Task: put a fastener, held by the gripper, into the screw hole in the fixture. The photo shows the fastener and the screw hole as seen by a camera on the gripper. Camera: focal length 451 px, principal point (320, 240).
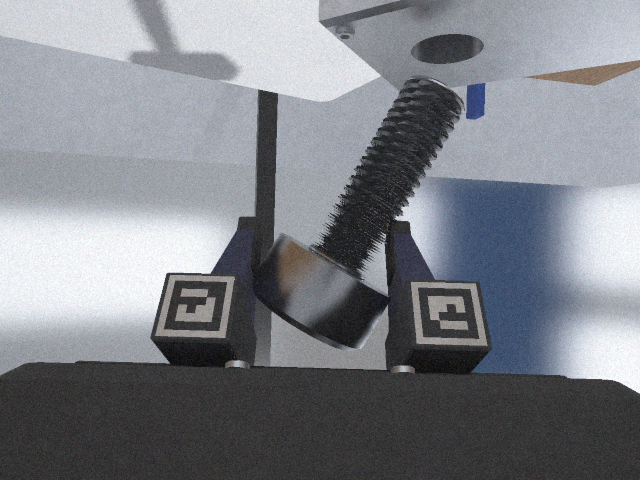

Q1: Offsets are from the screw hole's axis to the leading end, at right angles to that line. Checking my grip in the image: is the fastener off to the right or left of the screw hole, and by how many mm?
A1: Left, 2.6 mm
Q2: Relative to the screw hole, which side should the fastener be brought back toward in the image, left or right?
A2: Right
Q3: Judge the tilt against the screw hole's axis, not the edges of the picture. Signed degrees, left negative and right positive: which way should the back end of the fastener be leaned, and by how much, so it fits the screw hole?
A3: +28°
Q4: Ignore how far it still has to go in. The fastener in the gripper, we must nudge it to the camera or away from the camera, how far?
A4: Away from the camera, 4.5 mm.
